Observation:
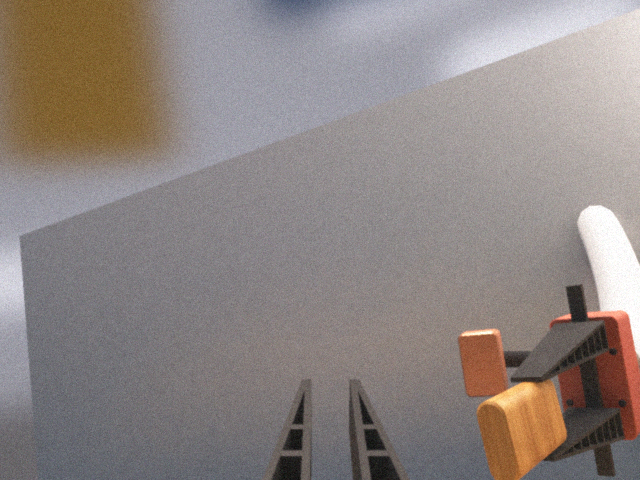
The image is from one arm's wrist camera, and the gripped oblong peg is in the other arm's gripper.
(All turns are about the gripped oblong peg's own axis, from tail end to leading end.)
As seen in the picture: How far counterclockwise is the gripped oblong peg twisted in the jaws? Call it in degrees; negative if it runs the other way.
6
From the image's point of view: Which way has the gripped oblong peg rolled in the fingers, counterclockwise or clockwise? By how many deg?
counterclockwise, 6°
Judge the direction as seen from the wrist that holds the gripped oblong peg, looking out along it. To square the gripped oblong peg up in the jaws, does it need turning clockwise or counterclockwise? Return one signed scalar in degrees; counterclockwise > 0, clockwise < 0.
6
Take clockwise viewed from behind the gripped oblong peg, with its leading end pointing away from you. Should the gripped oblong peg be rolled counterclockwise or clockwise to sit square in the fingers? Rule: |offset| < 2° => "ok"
counterclockwise
